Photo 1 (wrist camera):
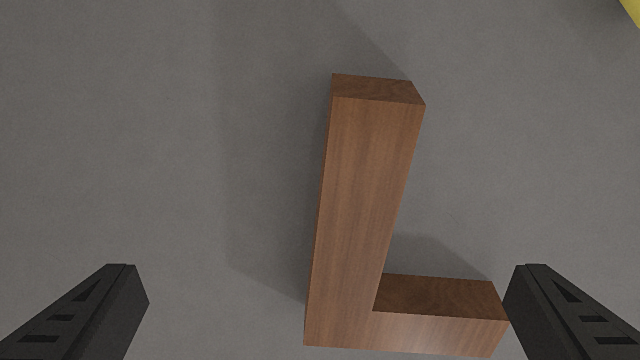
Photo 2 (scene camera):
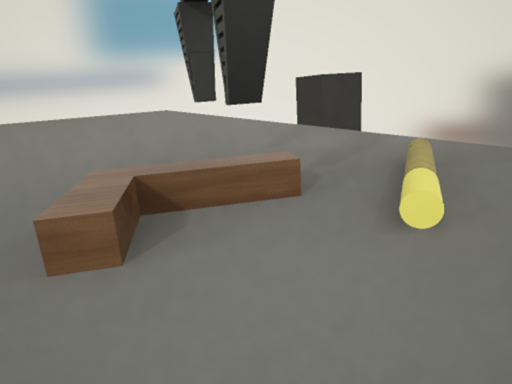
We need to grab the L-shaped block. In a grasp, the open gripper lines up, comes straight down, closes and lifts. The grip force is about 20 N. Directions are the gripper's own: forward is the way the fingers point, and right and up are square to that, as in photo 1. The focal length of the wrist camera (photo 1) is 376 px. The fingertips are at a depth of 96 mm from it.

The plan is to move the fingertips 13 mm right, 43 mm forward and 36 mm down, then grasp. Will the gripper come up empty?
No.
